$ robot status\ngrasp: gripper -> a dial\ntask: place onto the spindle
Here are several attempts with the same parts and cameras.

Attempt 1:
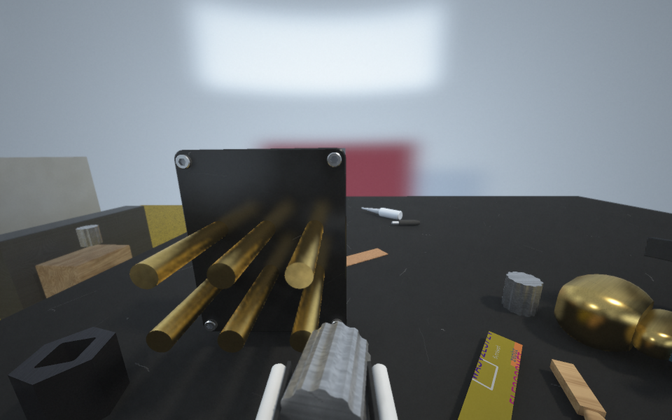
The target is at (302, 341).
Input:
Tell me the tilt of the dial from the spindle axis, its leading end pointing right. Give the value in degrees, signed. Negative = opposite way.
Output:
10.4
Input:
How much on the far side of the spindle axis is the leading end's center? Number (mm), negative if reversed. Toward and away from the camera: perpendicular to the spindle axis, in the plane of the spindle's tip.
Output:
-1.3
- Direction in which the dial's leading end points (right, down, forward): [0.19, -0.13, 0.97]

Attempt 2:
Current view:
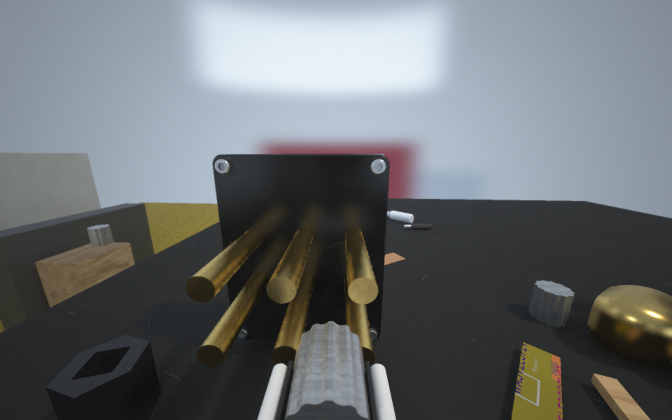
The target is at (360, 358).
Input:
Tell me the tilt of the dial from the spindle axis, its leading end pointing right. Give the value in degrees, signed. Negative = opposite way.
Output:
-0.9
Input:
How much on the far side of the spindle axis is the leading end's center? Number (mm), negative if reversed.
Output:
-4.1
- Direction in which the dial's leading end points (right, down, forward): [0.00, -0.23, 0.97]

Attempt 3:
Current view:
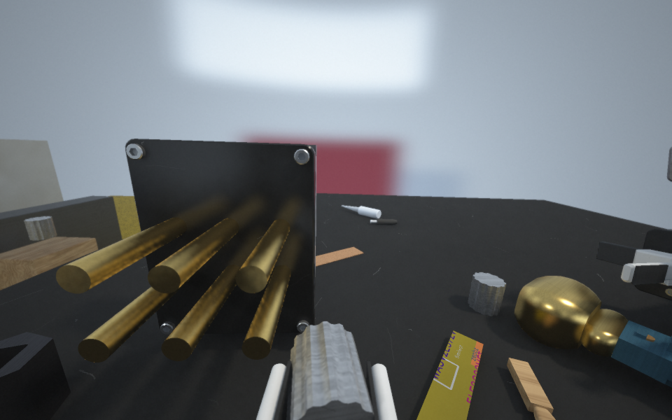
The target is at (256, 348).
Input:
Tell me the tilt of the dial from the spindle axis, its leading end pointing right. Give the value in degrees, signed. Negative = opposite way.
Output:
-4.7
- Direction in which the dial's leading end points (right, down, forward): [-0.13, -0.23, 0.96]

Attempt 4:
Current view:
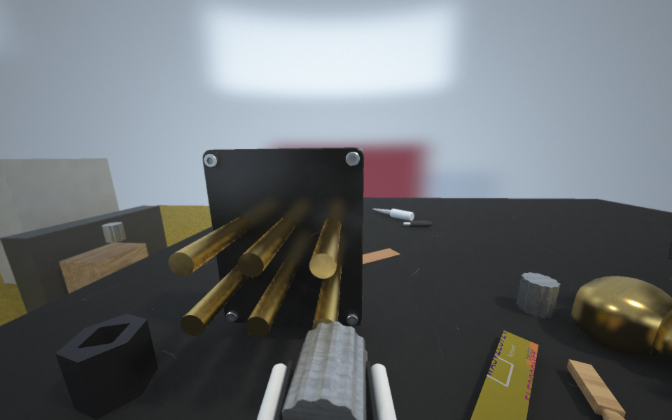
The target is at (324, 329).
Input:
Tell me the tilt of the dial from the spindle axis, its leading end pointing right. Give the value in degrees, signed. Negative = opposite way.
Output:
3.4
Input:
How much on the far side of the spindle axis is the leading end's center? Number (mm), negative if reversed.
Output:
-0.5
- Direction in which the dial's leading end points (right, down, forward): [0.11, -0.22, 0.97]

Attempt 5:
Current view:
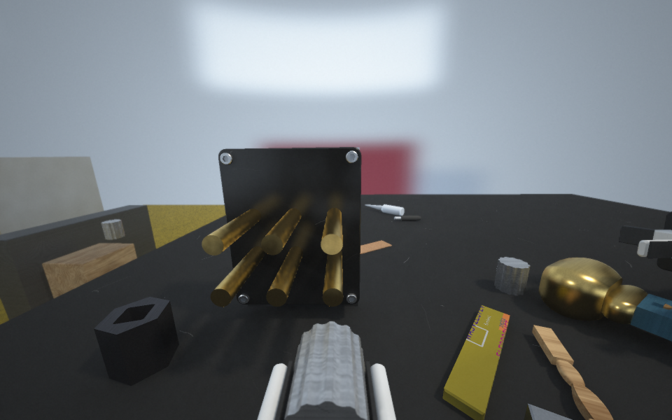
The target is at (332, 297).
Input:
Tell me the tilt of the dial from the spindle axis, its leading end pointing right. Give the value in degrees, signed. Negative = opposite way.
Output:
0.0
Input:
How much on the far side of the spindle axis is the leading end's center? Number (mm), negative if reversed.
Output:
0.0
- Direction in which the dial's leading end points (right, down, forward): [0.01, -0.24, 0.97]

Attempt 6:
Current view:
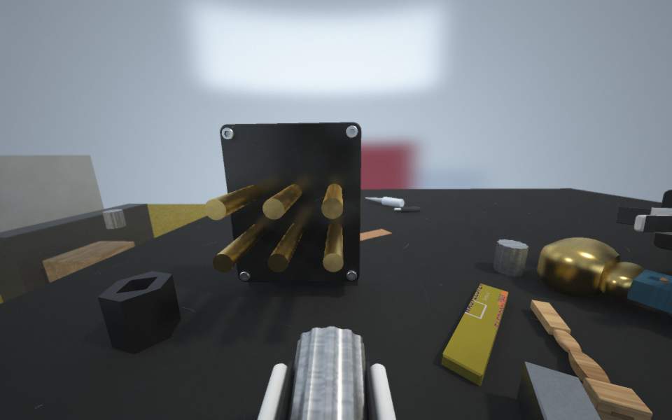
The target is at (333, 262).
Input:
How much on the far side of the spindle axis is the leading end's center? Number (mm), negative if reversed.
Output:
10.7
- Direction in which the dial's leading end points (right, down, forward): [0.03, -0.59, 0.81]

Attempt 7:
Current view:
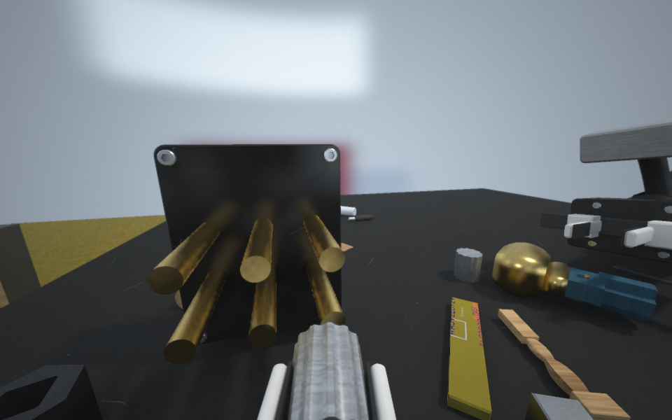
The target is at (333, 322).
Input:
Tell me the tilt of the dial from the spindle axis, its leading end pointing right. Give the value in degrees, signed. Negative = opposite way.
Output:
13.3
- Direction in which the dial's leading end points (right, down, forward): [-0.04, -0.37, 0.93]

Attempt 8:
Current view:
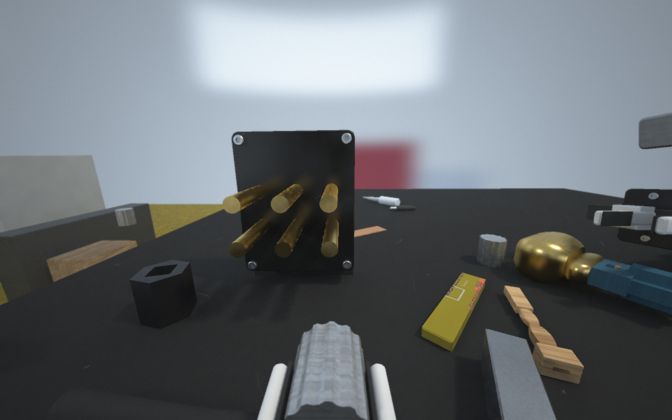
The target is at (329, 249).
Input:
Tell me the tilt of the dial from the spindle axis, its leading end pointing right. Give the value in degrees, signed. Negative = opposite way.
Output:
0.0
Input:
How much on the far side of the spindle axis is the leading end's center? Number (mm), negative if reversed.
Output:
11.3
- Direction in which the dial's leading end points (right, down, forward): [0.01, -0.24, 0.97]
